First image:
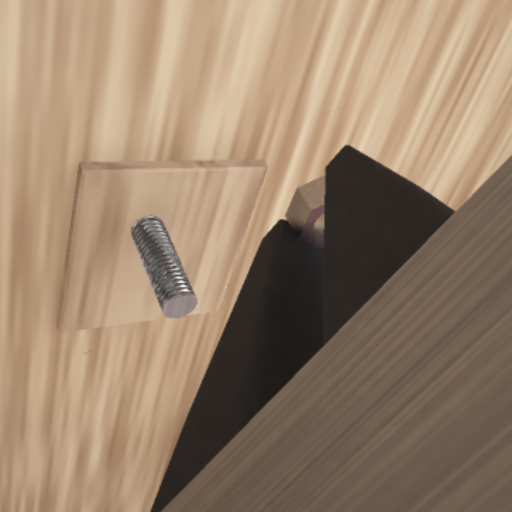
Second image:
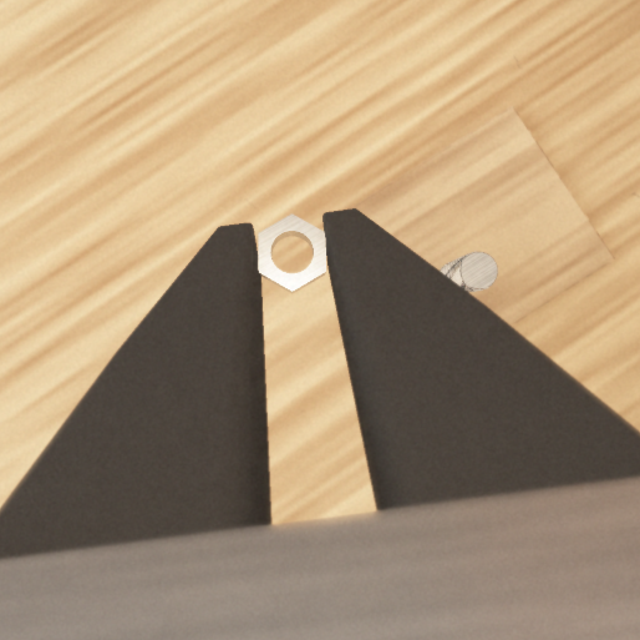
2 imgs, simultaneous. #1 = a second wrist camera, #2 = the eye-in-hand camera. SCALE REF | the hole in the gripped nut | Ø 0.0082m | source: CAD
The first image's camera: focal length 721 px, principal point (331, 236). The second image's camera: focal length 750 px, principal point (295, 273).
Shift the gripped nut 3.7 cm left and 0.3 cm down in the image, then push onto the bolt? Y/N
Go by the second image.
No. That move goes the wrong way. Swing the gripped nut's rear end 2 deg down in the image, pivoting on its leading end. Shift the gripped nut 3.7 cm right and 0.3 cm down in the image. Then guide it straight on.
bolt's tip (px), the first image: (180, 306)
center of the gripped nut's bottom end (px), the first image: (316, 199)
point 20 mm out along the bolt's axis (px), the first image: (212, 381)
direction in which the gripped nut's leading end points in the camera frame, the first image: [-0.45, -0.69, 0.56]
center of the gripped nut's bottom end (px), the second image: (292, 256)
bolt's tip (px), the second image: (479, 270)
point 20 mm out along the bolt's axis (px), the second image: (506, 261)
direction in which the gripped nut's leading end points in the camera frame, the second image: [0.00, 0.11, 0.99]
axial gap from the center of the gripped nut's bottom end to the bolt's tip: 0.2 cm
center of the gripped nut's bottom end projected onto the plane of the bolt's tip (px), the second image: (292, 257)
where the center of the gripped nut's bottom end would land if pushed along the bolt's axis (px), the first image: (313, 193)
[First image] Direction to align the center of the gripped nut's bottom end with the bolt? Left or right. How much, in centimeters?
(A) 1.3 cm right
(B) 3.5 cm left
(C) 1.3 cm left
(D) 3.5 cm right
B
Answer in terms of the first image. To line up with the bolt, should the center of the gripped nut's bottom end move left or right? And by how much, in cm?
left, 3.5 cm
